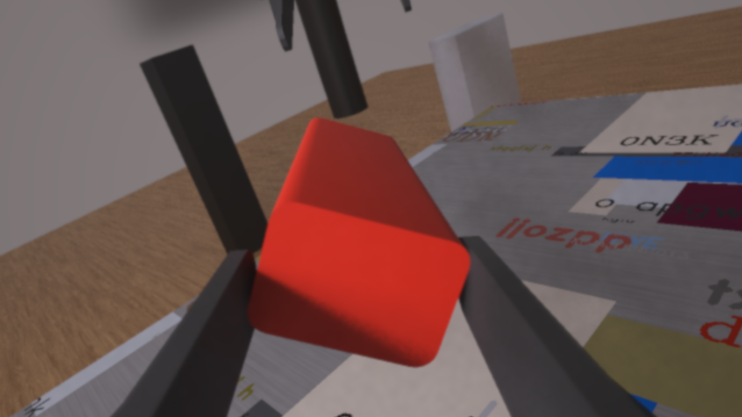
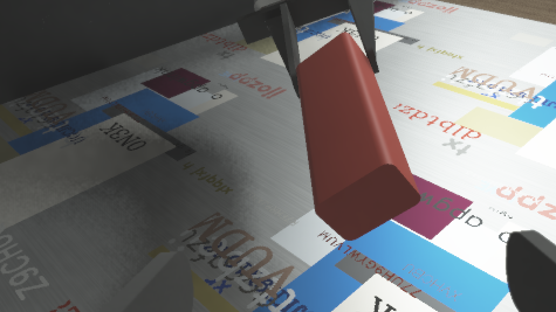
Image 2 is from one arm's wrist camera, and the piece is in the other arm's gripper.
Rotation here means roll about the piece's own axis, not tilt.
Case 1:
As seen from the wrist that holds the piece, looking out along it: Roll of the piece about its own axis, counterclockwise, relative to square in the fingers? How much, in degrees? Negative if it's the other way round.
-19

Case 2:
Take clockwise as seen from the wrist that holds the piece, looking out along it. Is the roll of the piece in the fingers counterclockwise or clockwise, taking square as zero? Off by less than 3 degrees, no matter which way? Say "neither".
Clockwise

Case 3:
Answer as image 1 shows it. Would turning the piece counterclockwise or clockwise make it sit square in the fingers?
Counterclockwise

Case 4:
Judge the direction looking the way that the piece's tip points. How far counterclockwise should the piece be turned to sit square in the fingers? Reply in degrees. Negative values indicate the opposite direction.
19
